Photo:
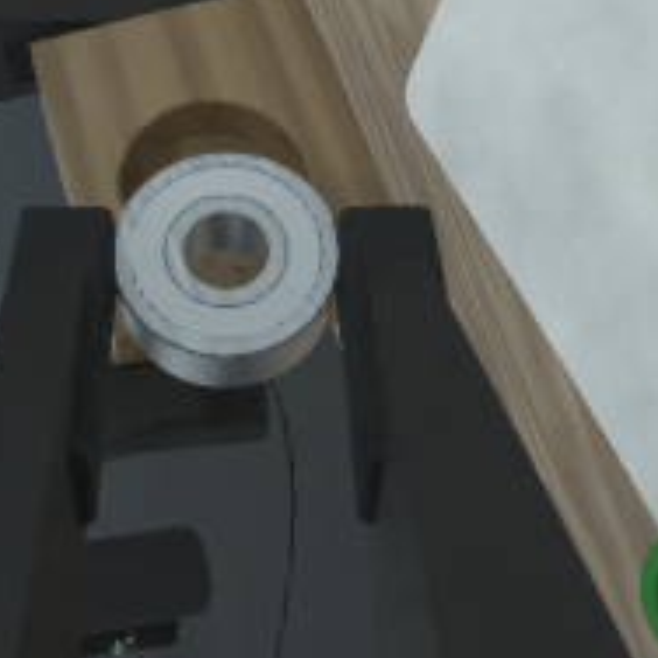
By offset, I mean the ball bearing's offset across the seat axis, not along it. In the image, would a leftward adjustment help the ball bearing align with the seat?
Yes
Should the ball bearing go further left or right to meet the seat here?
left
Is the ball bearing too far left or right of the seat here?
right
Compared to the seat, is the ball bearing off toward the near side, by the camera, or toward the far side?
Toward the near side, 18.8 mm.
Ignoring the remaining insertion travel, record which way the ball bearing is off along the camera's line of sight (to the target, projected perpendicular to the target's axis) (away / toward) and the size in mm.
Toward, 18.8 mm
